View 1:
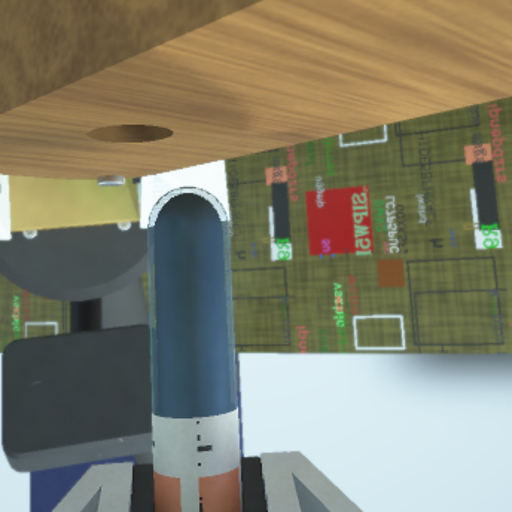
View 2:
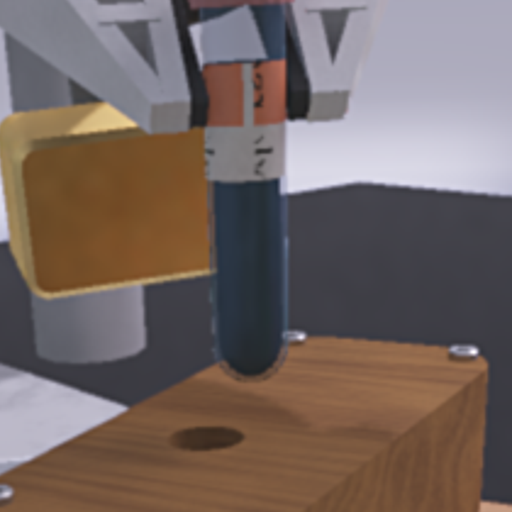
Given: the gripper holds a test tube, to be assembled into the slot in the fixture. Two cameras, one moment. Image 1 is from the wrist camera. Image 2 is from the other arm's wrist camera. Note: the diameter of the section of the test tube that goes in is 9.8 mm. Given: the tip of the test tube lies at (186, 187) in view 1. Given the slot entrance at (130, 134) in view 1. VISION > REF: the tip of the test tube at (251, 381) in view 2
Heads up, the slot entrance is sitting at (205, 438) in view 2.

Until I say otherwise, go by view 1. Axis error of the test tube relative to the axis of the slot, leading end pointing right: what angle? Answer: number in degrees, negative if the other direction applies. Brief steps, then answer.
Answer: Leading end at (186, 187)
30 mm back along its center line: (196, 446)
If it were straight, that would be at (196, 446)
The difference has a component of 0.0 px left
At about 8.77 px/mm, that's 0.0 / 8.77 = 0.0 mm
Its back end leans asin(0.0 / 30) = 0° that way
Answer: 0
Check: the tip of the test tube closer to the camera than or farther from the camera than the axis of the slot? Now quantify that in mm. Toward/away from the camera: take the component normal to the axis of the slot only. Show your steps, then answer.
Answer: View 1: leading end at (186, 187), slot at (130, 134)
View 2: leading end at (251, 381), slot at (205, 438)
Let g be the gap along the axis, d the offset away from view 1's camera, and s the offset to the right in view 1
s ≈ 6.6 mm
In view 1 it looks 6.6 mm out along the axis: 0.98 g + 0.21 d - 0.01 s = 6.6
In view 2 it looks 7.2 mm out along the axis: 0.95 g - 0.3 d + 0.04 s = 7.2
Solving: g = 7.0 mm, d = -0.9 mm
Answer: closer, 0.9 mm
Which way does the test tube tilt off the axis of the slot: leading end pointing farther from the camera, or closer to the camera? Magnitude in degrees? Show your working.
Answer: Leading end at (186, 187)
30 mm back along its center line: (196, 446)
If it were straight, that would be at (196, 446)
The difference has a component of 0.0 px closer to the camera
At about 2.24 px/mm, that's 0.0 / 2.24 = 0.0 mm
Its back end leans asin(0.0 / 30) = 0° that way
Answer: 0 degrees
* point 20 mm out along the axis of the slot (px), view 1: (134, 298)
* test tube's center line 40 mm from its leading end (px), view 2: (243, 50)
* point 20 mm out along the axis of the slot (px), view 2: (199, 286)
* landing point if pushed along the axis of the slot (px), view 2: (253, 431)
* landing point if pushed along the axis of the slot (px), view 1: (184, 131)
